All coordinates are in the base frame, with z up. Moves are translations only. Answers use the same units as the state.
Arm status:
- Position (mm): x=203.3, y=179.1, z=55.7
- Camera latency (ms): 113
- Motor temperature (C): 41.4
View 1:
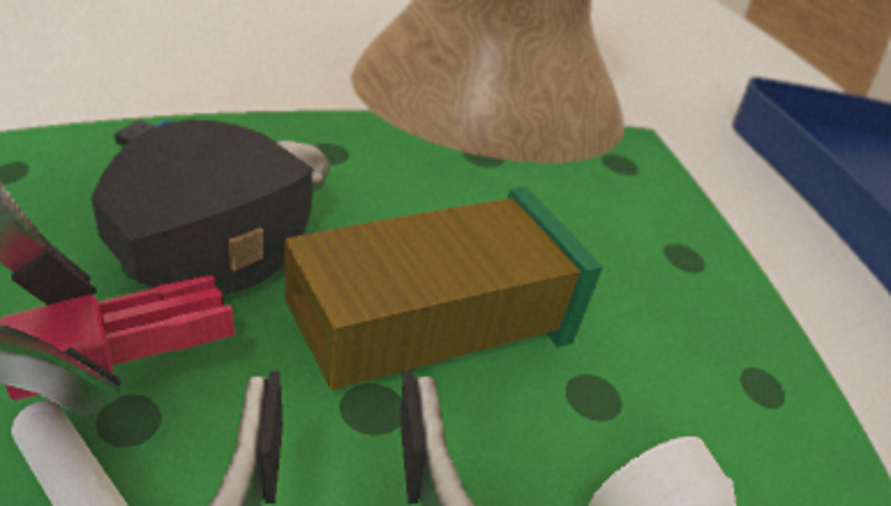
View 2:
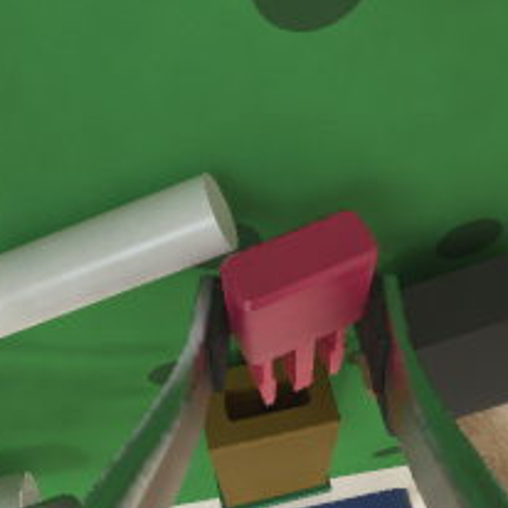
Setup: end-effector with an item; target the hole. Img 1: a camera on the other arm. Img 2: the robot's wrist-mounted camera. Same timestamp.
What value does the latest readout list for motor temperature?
41.4 C

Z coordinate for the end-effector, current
55.7 mm
